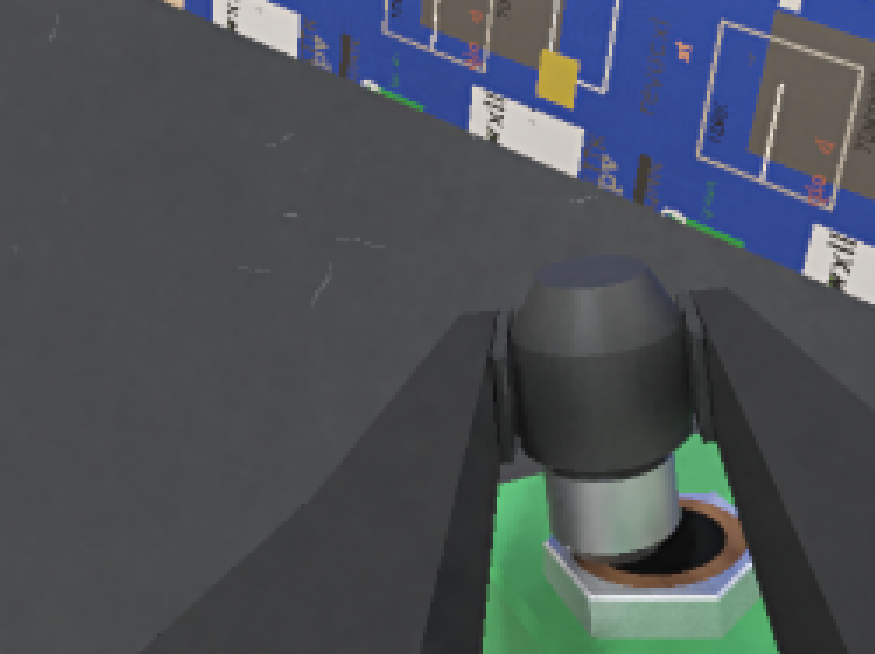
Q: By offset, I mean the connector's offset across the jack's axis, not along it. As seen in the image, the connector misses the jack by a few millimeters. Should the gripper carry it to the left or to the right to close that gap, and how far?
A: To the right, 5.6 mm
